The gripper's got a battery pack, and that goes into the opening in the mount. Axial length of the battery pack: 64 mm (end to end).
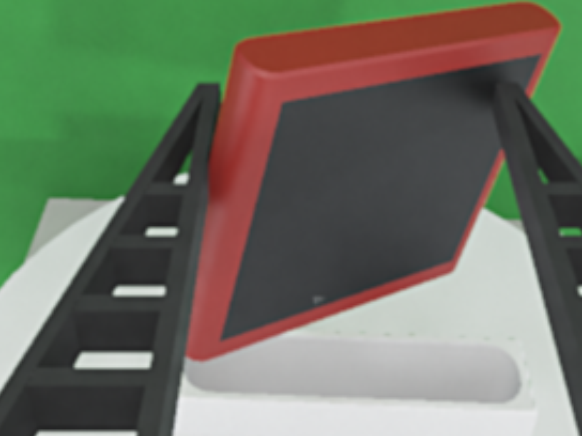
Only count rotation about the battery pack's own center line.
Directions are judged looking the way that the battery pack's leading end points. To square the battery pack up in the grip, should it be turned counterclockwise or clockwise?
Clockwise
